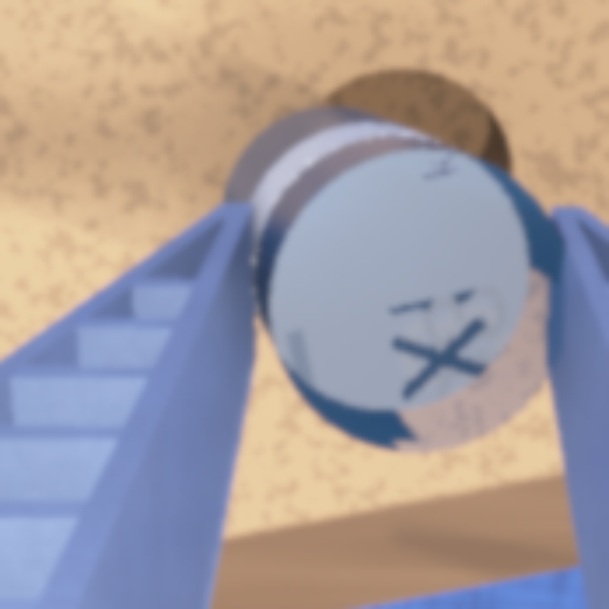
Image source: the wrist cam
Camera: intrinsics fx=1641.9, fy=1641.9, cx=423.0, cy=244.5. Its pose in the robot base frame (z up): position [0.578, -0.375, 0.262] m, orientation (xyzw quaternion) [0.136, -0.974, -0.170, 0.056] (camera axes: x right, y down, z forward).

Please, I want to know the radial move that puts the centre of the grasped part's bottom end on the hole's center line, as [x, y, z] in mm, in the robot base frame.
[-7.2, -5.5, 0.0]
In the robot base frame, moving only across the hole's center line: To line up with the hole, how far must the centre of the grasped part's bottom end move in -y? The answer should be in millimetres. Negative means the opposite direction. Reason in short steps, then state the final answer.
Move right ≈ 8.7 mm, along [-0.93, -0.36, 0.00]
Move away from the camera ≈ -2.6 mm, along [-0.36, 0.93, 0.00]
y: 8.7 × -0.36 + -2.6 × 0.93 = -5.6 mm
So: 5.6
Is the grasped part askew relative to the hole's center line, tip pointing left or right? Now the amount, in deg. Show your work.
Tip at [329, 213]
50 mm back along its center line: [404, 285]
If it were straight, that would be at [335, 400]
The difference has a component of 80.3 px right
At about 11.43 px/mm, that's 80.3 / 11.43 = 7.0 mm
Its rear end leans asin(7.0 / 50) = 8° that way, so its tip points left
So: left, 8°
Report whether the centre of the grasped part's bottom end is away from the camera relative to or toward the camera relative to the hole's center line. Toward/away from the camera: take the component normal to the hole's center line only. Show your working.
Tip at [329, 213], hole at [400, 178]
Gap along the axis ≈ 2.9 mm
Pushed straight in, it lands at [329, 205]
Its miss has a component of 20.5 px away from the camera
Scale that way ≈ 8.03 px/mm
Offset = 20.5 / 8.03 = 2.6 mm
So: away
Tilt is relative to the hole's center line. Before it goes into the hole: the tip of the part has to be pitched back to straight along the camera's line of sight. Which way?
Toward the lens
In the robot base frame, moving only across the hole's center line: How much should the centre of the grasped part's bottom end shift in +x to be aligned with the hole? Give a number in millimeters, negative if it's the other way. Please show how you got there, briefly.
Move right ≈ 8.7 mm, along [-0.93, -0.36, 0.00]
Move away from the camera ≈ -2.6 mm, along [-0.36, 0.93, 0.00]
x: 8.7 × -0.93 + -2.6 × -0.36 = -7.2 mm
So: -7.2
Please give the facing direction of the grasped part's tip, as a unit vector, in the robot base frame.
[0.06, 0.23, -0.97]
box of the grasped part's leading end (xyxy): [232, 116, 424, 308]
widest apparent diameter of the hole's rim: 226 px
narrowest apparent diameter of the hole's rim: 213 px
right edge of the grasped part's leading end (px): [424, 202]
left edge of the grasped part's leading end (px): [232, 224]
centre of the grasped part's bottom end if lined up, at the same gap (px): [402, 186]
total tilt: 14°
